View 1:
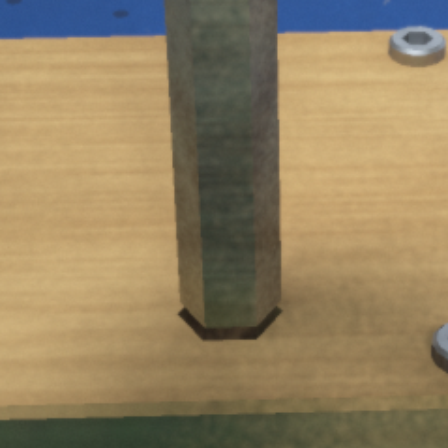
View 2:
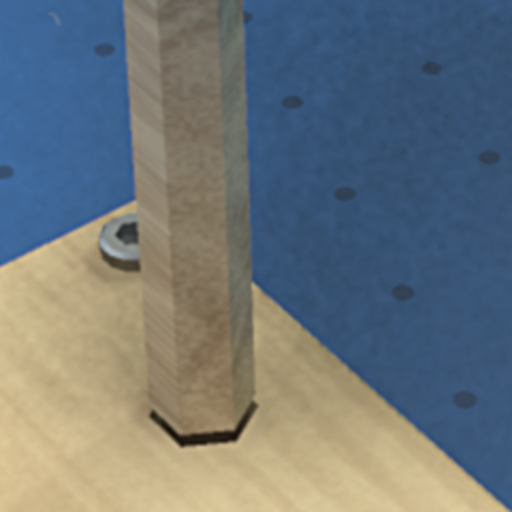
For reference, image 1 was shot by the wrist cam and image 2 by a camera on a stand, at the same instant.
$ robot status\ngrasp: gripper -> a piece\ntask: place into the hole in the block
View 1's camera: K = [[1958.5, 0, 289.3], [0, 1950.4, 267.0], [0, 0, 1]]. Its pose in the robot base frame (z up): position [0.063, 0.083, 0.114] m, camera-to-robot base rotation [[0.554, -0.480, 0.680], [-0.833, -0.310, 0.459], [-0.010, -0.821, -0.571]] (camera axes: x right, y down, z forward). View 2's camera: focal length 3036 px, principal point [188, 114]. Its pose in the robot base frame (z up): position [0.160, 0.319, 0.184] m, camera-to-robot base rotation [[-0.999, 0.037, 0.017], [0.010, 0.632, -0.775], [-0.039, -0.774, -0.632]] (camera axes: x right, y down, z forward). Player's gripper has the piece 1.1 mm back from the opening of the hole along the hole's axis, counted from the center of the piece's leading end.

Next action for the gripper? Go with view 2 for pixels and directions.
It's lined up and straight, so slide it straight in.
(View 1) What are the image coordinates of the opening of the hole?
[229, 312]
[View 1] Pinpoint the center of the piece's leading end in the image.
[230, 300]
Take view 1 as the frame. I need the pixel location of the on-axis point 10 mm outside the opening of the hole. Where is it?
[226, 206]
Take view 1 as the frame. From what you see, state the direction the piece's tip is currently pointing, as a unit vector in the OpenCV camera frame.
[0.01, 0.82, 0.57]
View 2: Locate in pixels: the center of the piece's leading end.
[202, 399]
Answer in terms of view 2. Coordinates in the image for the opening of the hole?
[203, 410]
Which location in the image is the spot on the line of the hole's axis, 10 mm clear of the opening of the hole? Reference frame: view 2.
[198, 313]
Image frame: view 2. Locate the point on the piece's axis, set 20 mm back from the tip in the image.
[192, 196]
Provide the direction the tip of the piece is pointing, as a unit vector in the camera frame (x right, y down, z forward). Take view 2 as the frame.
[0.04, 0.78, 0.63]
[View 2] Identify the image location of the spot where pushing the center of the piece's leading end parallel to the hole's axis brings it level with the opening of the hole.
[202, 410]
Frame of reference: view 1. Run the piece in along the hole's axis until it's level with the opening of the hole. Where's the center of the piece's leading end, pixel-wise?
[231, 312]
